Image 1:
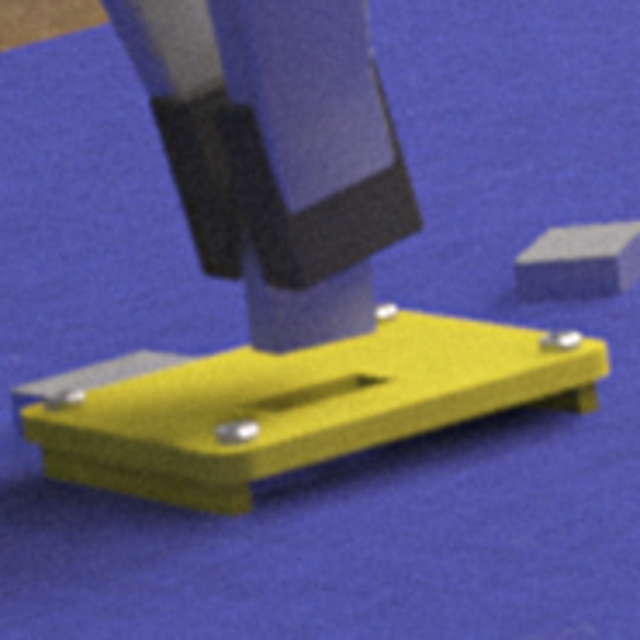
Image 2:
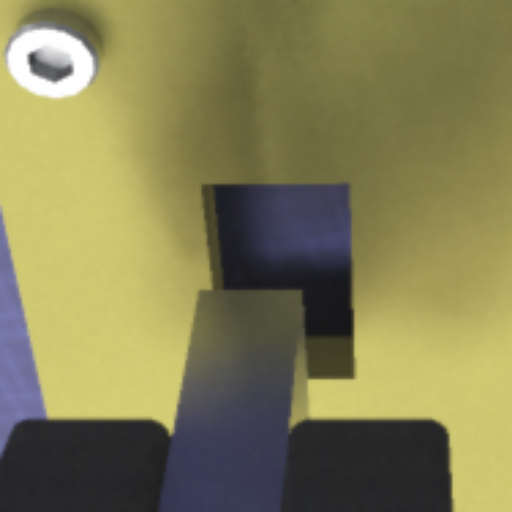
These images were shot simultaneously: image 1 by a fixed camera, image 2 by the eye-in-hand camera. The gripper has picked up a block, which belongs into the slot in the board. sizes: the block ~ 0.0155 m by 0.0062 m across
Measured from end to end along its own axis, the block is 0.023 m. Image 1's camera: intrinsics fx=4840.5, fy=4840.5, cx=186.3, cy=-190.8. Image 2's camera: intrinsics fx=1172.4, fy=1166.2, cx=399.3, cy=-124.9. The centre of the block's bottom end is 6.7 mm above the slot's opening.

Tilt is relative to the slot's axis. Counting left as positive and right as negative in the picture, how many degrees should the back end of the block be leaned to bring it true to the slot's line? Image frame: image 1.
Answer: 2°
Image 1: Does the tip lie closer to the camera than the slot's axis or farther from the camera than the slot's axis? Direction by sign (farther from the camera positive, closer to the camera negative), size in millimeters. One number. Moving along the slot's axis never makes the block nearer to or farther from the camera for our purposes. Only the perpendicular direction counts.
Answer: -0.8
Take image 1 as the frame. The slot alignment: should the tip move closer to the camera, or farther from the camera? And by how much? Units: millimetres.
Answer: 0.8 mm farther
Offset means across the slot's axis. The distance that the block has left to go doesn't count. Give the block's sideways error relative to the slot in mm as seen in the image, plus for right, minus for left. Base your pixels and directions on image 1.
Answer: +0.6 mm
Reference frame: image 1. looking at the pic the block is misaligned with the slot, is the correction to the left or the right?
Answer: to the left
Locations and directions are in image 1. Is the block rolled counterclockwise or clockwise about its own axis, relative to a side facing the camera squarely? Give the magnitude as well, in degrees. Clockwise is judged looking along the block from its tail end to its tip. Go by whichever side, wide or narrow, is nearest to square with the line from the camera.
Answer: 33° counterclockwise
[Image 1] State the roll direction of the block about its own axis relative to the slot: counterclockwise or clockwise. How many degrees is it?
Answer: 0°
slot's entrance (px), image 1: (317,392)
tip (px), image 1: (315,342)
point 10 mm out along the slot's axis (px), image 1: (306,316)
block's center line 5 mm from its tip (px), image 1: (310,304)
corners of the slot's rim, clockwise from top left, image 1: (236,406), (356,372), (398,379), (277,413)
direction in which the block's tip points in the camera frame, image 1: [0.11, 0.99, 0.08]
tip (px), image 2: (258,371)
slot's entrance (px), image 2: (282,287)
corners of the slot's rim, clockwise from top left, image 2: (200,184), (349,183), (355,379), (222,380)
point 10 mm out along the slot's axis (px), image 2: (269,416)
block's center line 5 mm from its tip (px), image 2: (249,444)
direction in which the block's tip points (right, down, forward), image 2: [0.00, -0.50, 0.86]
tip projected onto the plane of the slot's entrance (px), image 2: (267,288)
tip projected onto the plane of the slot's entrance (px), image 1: (322,393)
